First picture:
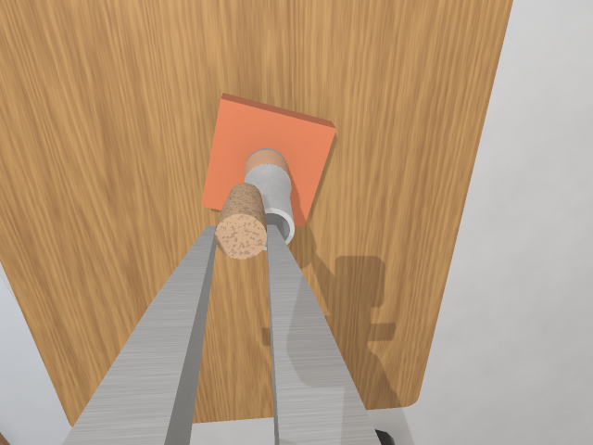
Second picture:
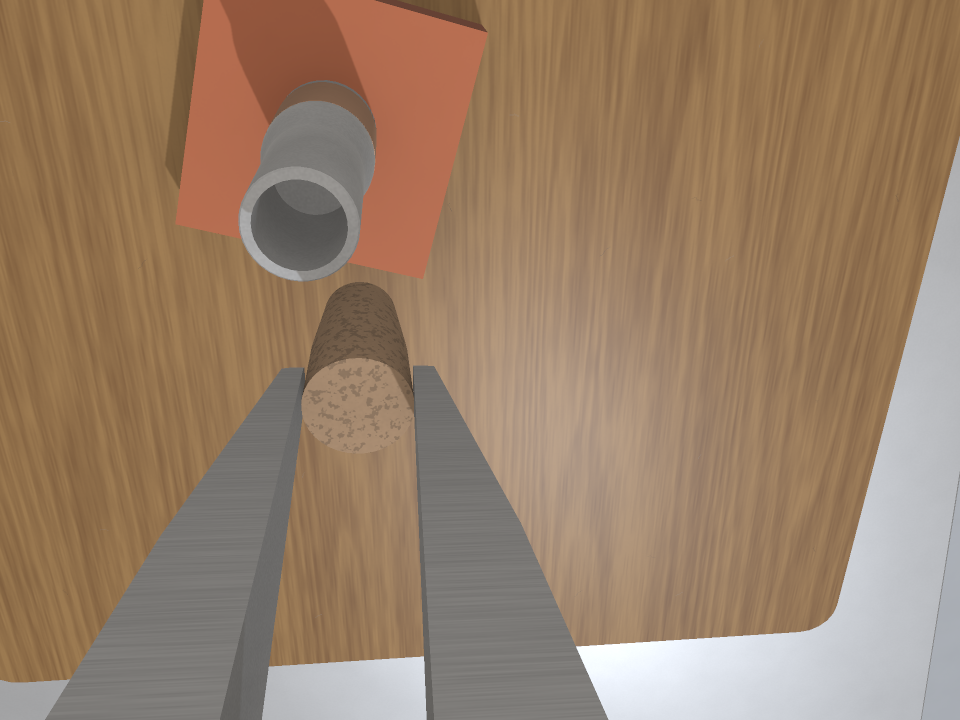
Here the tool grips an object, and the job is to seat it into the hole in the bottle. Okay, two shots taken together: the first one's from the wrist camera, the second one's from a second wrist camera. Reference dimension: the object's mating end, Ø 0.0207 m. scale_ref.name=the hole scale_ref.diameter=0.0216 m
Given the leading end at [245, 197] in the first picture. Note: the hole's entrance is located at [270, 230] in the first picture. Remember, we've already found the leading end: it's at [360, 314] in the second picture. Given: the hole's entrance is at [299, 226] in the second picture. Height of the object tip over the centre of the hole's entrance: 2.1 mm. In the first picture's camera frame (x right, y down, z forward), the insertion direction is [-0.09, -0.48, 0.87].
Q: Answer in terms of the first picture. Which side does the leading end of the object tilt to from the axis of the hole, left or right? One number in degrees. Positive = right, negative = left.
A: 1
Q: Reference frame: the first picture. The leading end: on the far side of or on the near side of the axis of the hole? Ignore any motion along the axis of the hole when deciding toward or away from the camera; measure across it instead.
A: Near side
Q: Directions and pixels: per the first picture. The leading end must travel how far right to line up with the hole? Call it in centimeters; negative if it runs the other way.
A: 1.31
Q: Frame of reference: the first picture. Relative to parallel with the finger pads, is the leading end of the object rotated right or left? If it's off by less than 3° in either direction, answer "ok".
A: ok
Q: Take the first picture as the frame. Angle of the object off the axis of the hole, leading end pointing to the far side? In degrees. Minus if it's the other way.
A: 1
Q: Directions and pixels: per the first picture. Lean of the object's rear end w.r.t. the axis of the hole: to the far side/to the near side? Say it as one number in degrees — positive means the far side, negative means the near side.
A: -1
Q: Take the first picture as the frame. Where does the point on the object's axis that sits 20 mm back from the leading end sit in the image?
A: [243, 214]
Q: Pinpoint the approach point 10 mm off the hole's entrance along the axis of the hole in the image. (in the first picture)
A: [270, 240]
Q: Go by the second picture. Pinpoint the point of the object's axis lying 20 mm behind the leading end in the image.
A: [359, 354]
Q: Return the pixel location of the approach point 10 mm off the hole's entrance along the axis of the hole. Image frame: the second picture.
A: [295, 241]
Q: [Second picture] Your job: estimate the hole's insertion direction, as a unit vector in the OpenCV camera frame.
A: [-0.09, -0.46, 0.88]
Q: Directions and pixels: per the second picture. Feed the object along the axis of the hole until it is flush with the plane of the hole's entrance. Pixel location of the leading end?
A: [360, 310]
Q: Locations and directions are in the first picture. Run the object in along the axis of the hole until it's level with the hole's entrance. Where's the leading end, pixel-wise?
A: [245, 196]
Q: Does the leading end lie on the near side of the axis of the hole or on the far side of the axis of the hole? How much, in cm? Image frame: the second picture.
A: 1.80 cm to the far side
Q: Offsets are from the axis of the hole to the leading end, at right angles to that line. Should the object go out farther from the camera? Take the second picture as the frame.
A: No
